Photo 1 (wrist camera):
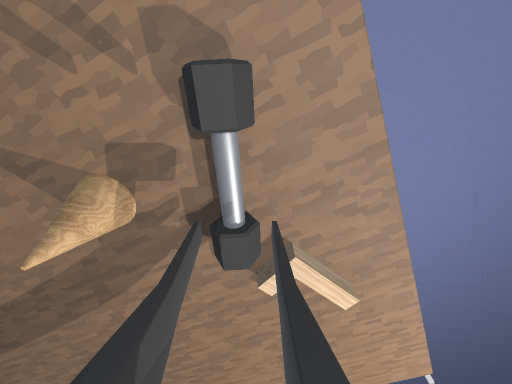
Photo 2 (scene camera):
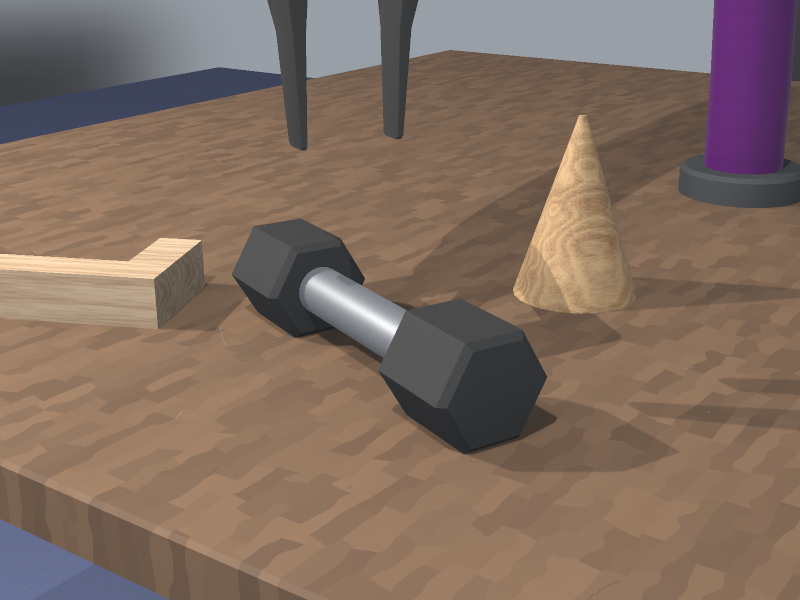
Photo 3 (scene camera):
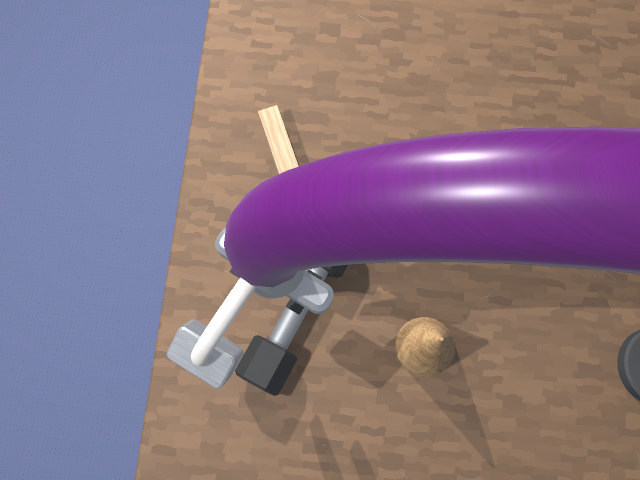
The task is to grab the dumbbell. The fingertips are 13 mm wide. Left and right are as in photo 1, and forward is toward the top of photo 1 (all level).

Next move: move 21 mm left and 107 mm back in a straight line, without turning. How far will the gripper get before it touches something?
All the way
